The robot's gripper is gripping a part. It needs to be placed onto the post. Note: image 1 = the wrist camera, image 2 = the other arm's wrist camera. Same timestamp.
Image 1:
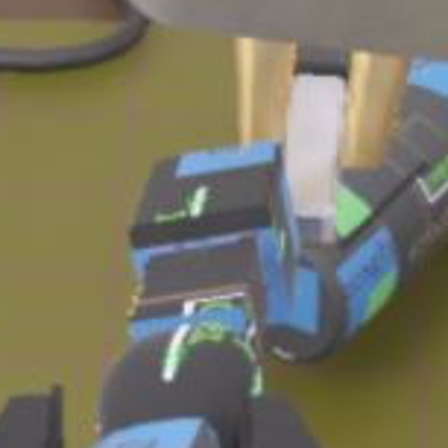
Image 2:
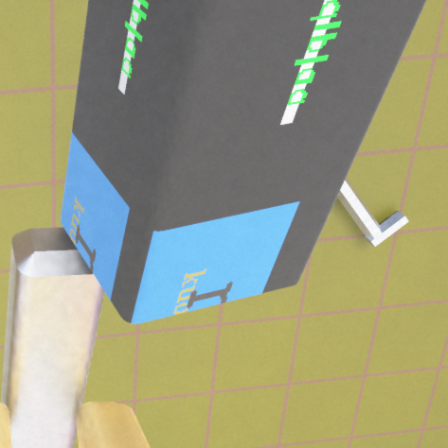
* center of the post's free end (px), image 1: (301, 228)
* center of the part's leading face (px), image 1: (225, 203)
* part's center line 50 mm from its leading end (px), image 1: (176, 412)
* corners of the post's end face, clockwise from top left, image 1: (280, 214), (323, 217), (322, 242), (279, 239)
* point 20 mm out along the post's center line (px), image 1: (291, 302)
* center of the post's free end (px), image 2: (61, 238)
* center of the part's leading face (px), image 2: (173, 251)
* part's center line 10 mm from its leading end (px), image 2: (212, 110)
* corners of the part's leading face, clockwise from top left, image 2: (56, 220), (212, 188), (302, 286), (126, 330)
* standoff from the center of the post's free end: 0.2 mm
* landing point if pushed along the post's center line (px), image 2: (173, 253)
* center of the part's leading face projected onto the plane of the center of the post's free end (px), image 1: (226, 203)
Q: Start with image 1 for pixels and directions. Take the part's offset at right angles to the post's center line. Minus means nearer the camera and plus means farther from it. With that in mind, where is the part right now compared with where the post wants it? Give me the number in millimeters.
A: -1.0 mm
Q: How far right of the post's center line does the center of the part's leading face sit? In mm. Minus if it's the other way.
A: -6.8
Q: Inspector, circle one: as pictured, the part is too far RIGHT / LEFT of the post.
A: Left
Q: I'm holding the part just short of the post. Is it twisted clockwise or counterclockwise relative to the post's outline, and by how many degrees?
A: Counterclockwise, 14 degrees.
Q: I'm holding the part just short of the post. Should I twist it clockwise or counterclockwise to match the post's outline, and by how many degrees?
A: Clockwise, 14 degrees.
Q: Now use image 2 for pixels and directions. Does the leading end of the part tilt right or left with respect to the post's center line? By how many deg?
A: 0°
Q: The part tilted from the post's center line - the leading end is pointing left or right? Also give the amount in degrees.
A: 0°
